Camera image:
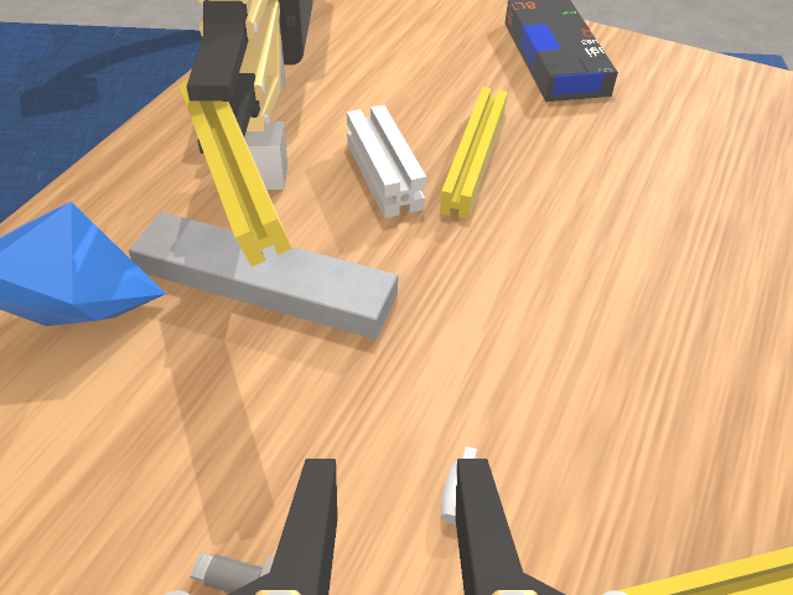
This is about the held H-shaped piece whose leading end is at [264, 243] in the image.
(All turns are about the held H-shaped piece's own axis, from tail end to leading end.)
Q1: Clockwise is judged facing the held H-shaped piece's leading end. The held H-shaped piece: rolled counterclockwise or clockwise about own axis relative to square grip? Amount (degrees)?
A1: Counterclockwise, 14°

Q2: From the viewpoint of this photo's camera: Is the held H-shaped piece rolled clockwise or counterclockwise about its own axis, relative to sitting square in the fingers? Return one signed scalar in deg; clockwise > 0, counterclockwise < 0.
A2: -14

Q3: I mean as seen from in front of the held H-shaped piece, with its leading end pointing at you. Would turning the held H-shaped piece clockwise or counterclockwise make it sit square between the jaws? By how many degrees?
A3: Clockwise, 14°
